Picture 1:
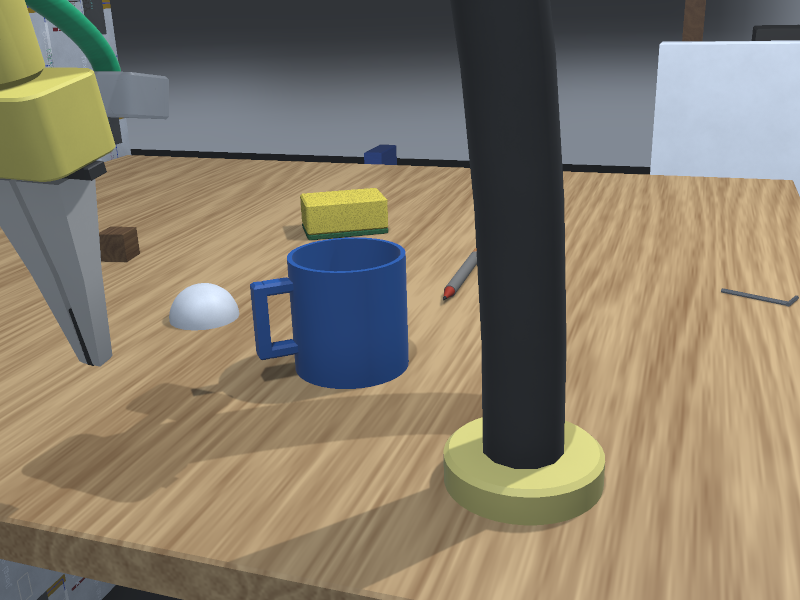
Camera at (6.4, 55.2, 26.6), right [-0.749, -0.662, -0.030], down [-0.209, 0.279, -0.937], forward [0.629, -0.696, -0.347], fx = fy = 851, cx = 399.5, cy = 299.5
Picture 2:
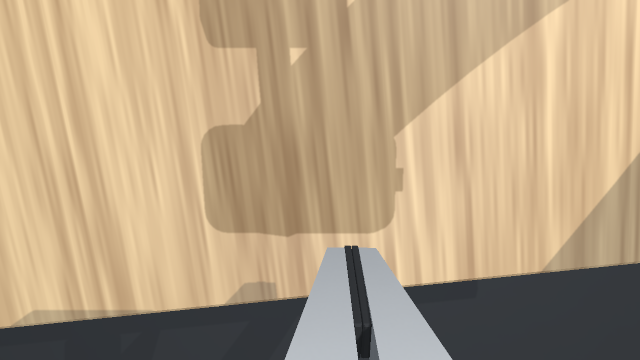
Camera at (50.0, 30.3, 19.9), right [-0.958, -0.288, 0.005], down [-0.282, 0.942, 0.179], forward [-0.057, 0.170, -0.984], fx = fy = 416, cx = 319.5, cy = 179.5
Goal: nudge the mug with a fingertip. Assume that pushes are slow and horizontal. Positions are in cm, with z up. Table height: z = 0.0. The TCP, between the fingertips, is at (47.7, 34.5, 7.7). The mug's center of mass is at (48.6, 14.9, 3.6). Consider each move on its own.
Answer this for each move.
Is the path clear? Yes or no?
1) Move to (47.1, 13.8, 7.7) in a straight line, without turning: No
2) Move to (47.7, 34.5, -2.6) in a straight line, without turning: No
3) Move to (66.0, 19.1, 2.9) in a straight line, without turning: Yes
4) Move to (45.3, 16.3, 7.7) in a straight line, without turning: No
